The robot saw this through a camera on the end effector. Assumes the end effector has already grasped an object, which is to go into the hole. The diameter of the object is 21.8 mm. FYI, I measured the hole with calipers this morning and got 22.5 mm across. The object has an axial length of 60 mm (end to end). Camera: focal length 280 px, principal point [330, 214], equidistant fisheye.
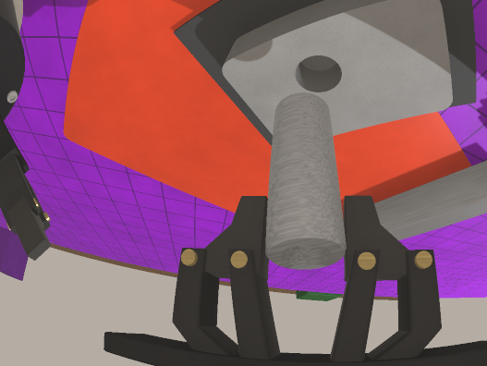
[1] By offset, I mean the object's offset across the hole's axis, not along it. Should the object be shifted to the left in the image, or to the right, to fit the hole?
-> It should be shifted to the right.

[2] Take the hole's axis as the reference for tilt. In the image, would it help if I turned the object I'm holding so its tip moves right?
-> Yes

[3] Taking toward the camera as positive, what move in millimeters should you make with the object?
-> -2.5 mm

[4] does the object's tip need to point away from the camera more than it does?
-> no

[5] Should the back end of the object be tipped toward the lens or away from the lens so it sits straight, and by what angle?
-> Away from the lens, 6°

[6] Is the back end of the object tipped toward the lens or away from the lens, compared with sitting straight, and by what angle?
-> Toward the lens, 6°
